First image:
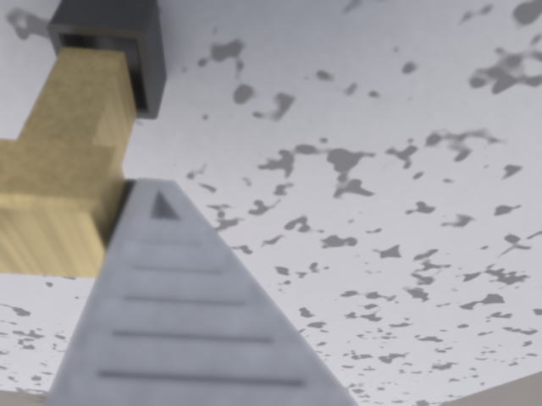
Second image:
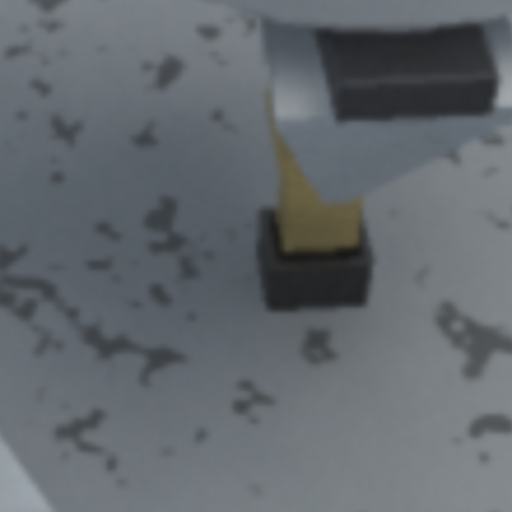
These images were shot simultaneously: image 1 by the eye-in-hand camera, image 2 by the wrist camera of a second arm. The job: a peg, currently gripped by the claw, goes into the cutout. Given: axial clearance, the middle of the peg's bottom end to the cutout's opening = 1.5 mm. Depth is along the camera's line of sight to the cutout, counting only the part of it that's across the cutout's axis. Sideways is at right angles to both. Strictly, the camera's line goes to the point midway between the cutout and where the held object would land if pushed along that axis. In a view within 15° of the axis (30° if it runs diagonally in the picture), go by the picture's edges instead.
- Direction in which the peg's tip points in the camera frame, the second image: [-0.02, 0.71, 0.71]
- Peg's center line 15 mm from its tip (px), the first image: [74, 155]
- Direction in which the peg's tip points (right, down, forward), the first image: [0.02, -0.80, 0.60]
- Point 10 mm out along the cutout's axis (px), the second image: [320, 189]
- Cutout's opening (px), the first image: [107, 76]
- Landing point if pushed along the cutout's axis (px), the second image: [314, 237]
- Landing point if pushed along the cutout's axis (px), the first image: [104, 75]
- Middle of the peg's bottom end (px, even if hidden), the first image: [102, 81]
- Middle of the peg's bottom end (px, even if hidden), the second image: [315, 230]
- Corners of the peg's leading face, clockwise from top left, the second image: [278, 214], [345, 211], [353, 246], [285, 250]
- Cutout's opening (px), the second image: [315, 235]
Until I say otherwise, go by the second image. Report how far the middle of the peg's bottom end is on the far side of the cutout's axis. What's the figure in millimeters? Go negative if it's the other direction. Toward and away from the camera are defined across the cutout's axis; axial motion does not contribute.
0
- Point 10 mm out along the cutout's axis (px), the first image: [90, 122]
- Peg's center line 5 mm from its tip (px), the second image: [317, 207]
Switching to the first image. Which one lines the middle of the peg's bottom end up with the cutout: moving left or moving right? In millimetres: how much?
0 mm
